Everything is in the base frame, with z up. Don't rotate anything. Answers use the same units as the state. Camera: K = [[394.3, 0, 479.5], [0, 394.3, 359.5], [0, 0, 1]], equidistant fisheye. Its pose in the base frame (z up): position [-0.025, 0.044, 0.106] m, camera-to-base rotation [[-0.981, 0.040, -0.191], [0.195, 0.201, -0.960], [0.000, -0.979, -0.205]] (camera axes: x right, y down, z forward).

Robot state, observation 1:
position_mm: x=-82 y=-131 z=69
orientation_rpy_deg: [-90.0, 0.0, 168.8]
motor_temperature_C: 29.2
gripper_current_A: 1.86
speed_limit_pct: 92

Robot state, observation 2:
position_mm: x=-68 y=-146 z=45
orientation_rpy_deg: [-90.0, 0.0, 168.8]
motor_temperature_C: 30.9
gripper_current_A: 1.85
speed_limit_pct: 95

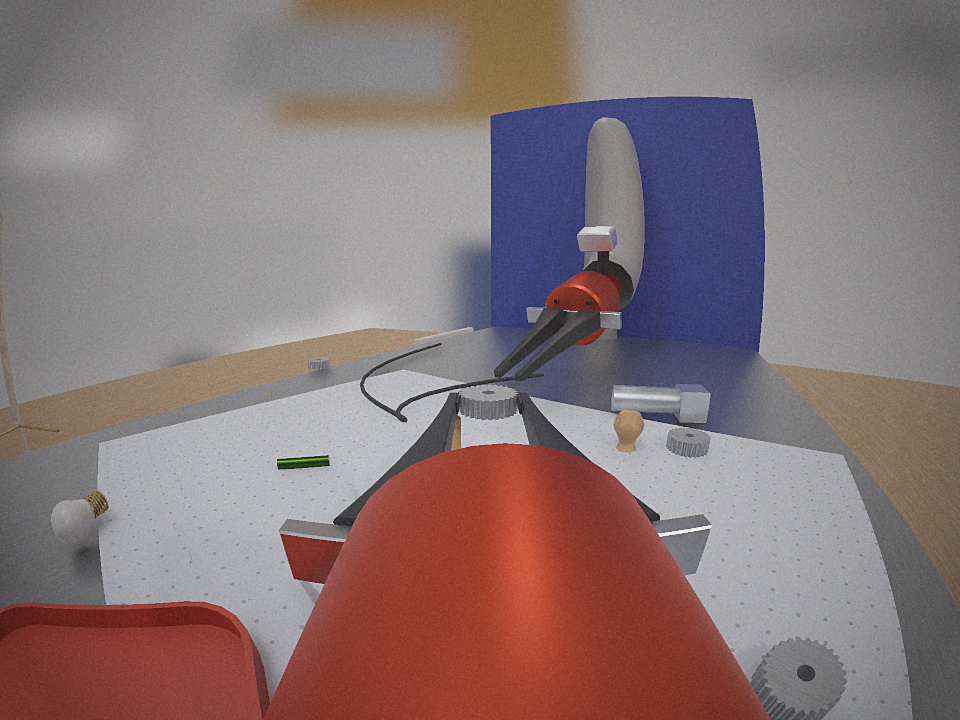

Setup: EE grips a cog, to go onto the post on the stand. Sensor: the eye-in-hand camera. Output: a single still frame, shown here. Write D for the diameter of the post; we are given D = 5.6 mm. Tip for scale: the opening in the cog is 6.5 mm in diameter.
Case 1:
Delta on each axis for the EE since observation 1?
x=14 y=-15 z=-24
